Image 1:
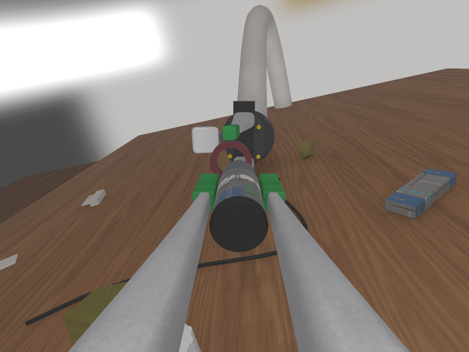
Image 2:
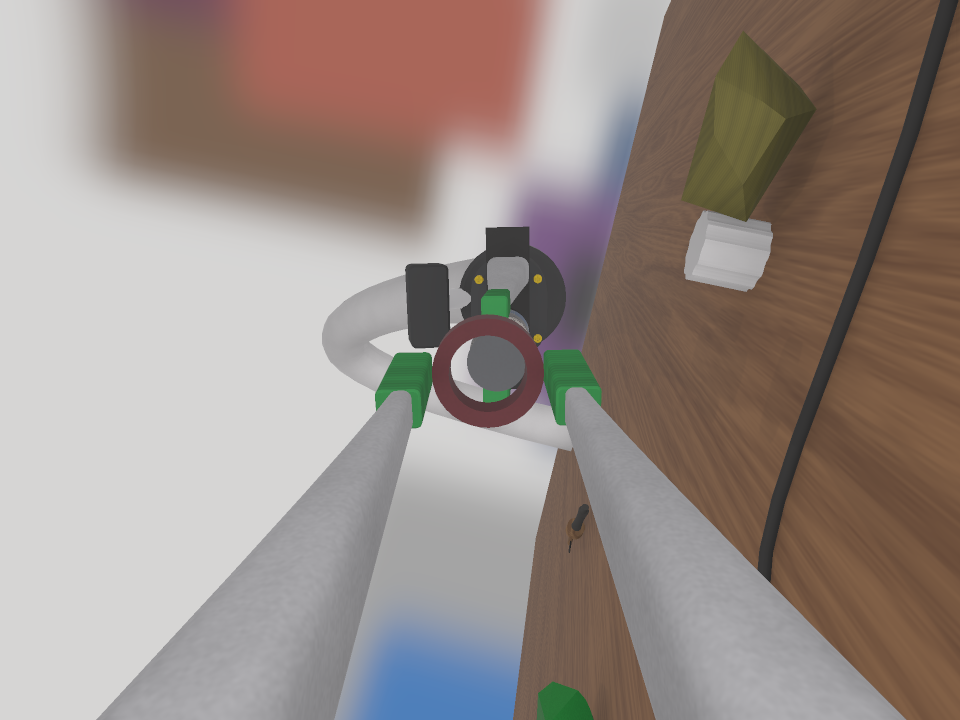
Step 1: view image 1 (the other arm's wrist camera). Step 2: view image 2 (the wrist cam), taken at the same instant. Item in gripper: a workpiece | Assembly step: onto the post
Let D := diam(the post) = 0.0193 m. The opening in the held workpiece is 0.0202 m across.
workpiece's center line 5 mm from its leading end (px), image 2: [487, 370]
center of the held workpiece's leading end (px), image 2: [487, 366]
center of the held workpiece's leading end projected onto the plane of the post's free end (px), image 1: [229, 175]
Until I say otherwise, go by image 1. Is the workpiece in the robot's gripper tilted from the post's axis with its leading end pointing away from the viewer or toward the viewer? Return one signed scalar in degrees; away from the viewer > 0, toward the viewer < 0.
-4
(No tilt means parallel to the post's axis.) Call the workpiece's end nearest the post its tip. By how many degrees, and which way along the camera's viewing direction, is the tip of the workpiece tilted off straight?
4° toward the camera
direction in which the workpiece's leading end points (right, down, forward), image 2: [-0.01, -0.20, 0.98]
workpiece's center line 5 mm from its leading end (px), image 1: [231, 161]
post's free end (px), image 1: [238, 176]
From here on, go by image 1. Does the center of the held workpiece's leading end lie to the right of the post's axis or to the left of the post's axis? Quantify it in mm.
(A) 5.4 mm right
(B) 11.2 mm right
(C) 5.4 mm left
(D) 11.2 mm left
C
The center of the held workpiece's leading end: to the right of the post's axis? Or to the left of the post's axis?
left
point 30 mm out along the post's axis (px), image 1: [238, 163]
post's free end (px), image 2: [496, 362]
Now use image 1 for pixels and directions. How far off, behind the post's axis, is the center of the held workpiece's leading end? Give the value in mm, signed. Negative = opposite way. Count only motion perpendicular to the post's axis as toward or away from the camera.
-0.3
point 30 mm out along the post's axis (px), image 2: [490, 386]
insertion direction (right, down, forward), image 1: [0.00, 0.29, -0.96]
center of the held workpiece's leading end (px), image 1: [230, 162]
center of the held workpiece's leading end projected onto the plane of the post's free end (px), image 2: [494, 346]
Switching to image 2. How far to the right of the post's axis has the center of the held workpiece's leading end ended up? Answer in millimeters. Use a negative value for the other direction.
-0.7
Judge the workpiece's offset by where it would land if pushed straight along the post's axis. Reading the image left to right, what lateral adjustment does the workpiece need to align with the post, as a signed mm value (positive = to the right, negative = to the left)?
+0.7 mm
